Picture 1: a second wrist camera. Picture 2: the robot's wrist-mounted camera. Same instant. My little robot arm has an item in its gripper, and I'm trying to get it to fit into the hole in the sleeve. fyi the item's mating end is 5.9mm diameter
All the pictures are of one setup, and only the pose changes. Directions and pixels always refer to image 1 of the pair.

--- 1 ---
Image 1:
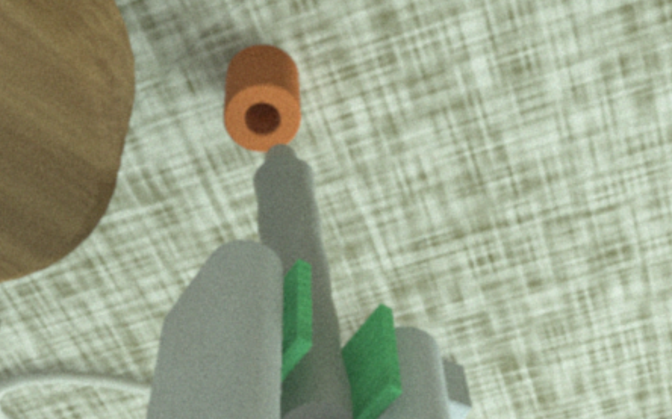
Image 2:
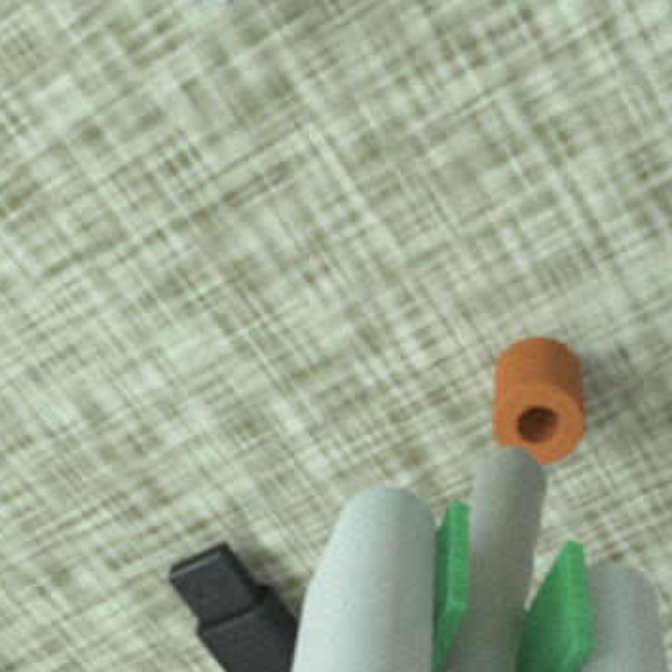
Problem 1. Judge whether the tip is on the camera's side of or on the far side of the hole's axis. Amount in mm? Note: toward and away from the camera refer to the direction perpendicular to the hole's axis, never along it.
1.0 mm to the far side
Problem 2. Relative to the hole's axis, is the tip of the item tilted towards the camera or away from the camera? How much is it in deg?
5° towards
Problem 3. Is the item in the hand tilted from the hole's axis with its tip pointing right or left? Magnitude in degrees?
4° left
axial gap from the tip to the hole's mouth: 11.2 mm

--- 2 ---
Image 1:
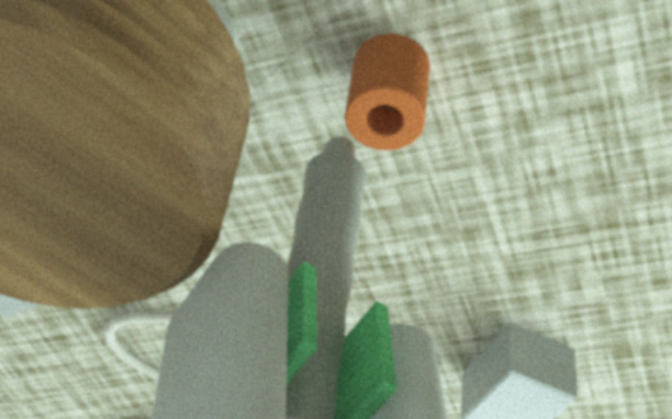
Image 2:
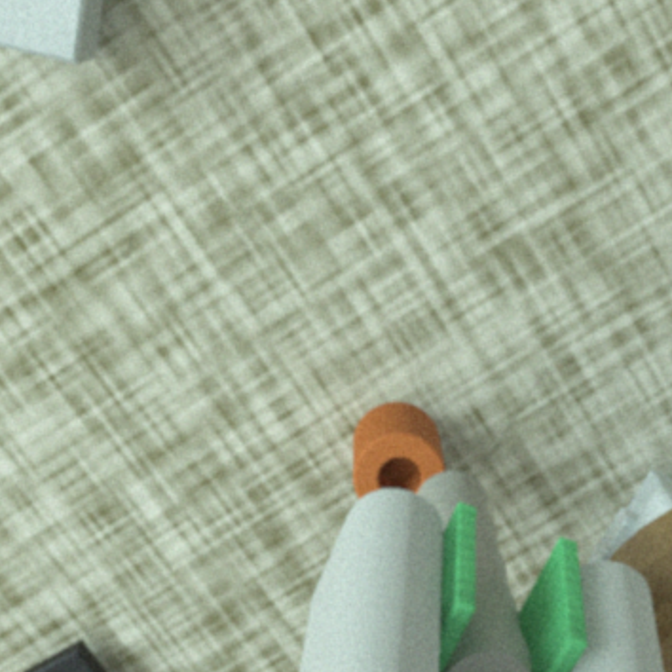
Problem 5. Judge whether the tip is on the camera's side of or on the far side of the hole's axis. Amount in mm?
0.7 mm to the far side
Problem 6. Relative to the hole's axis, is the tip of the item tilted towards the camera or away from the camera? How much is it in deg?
0°
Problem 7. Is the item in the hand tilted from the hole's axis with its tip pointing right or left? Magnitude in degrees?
0°
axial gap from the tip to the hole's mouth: 8.1 mm

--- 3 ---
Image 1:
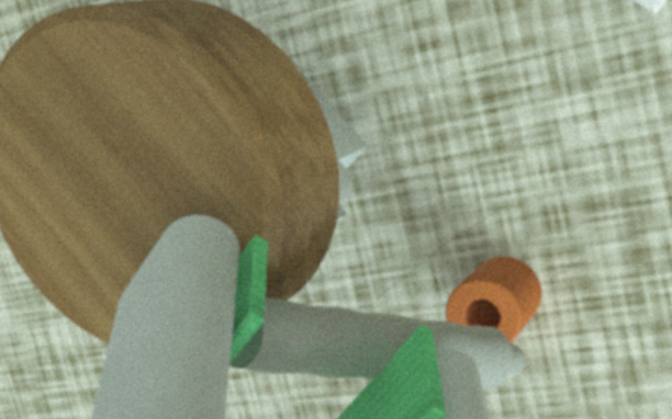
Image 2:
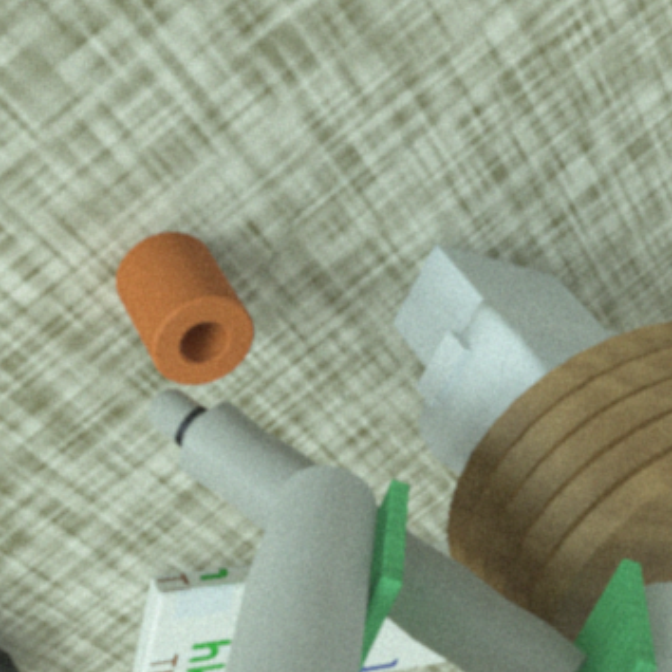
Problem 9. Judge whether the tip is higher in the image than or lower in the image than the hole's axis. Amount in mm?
3.3 mm lower
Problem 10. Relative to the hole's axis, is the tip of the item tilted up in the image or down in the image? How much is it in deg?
18° down
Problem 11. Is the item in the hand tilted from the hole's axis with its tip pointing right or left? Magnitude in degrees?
24° right
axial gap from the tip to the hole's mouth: 10.8 mm

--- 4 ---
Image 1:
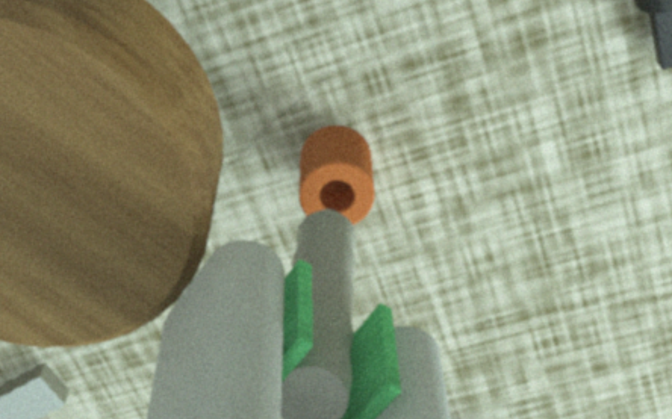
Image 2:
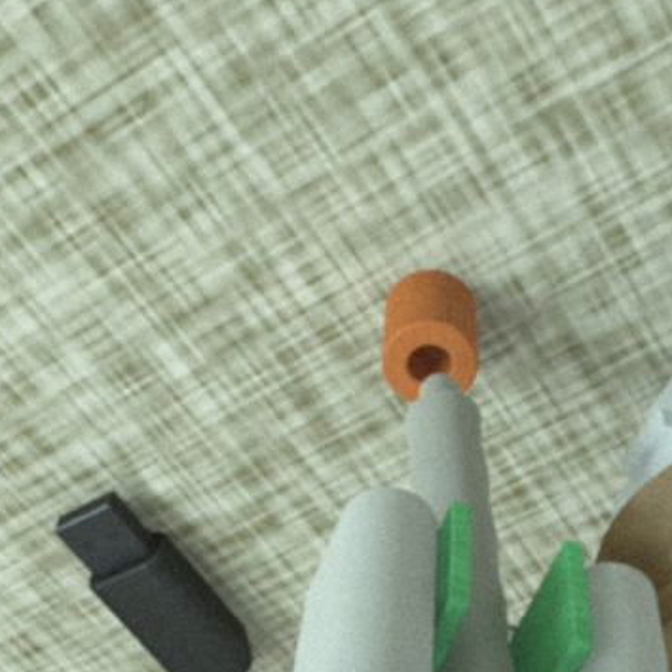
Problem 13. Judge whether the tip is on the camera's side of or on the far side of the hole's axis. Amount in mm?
0.9 mm to the far side
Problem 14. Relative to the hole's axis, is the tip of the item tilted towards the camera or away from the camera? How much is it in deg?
7° away
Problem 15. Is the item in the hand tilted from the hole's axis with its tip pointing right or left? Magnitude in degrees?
2° right
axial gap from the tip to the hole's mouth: 8.0 mm

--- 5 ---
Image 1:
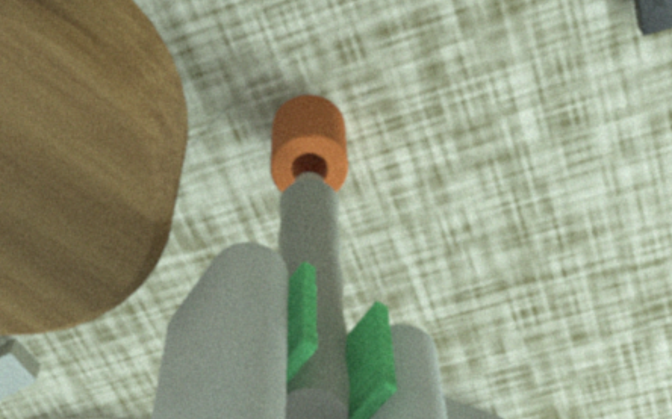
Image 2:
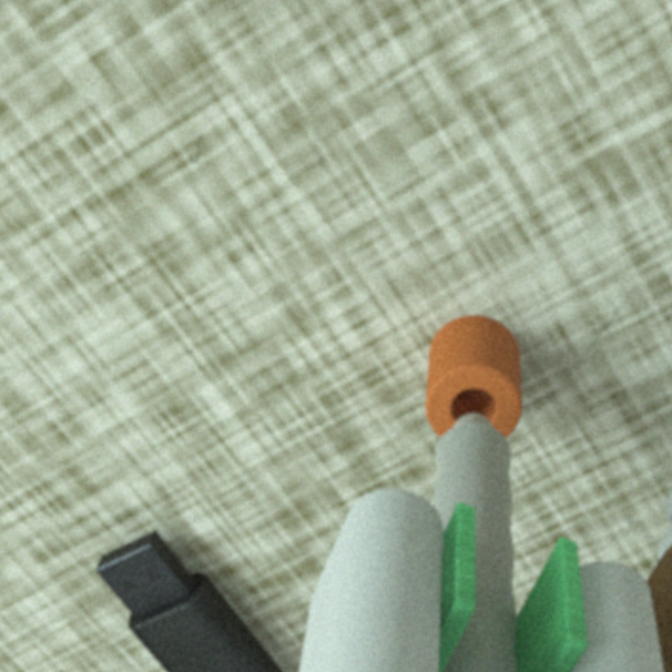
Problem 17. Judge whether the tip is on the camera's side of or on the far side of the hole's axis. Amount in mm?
0.0 mm
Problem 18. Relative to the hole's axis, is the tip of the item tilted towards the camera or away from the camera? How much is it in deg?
0°
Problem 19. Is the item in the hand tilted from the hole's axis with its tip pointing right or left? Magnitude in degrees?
0°
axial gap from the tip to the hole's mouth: 5.2 mm

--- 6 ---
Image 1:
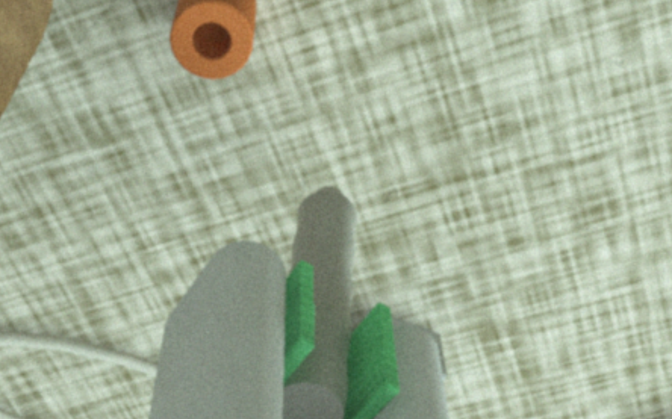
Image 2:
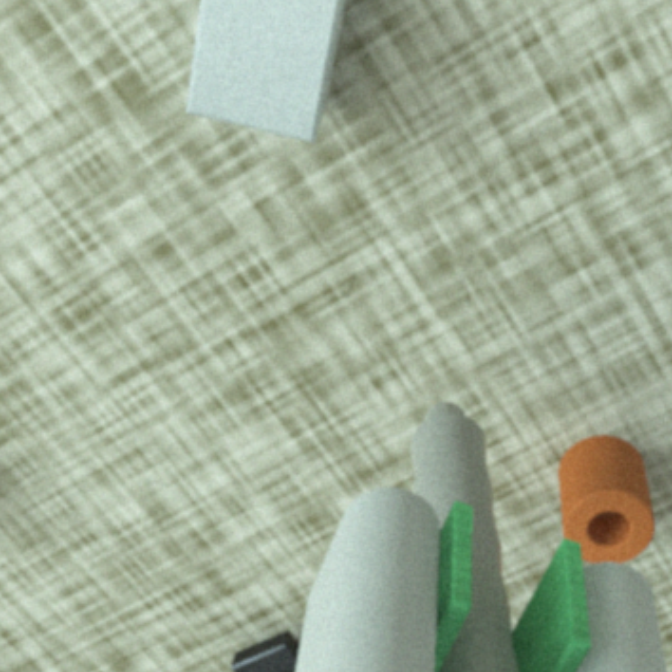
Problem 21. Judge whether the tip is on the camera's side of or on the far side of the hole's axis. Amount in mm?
26.7 mm to the far side
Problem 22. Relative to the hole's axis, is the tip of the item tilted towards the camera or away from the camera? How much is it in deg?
3° away
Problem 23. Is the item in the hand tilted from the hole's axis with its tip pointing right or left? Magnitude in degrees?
4° right
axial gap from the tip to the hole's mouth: 5.1 mm
